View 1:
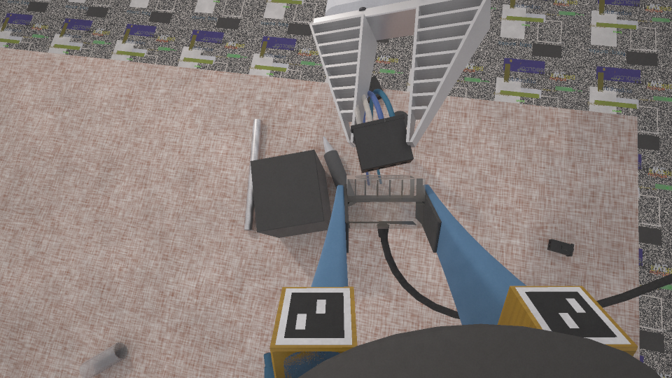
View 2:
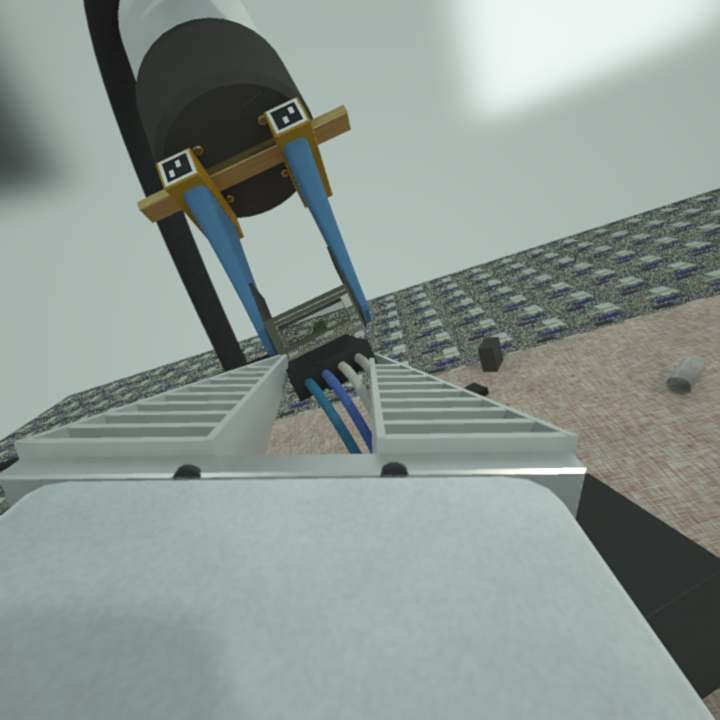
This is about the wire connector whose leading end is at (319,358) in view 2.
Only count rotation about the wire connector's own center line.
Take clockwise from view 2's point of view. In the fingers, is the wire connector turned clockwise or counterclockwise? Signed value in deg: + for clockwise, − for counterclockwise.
-23
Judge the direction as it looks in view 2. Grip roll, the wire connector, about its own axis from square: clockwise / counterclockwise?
Counterclockwise
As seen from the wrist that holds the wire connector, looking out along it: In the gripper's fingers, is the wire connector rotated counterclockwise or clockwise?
Counterclockwise
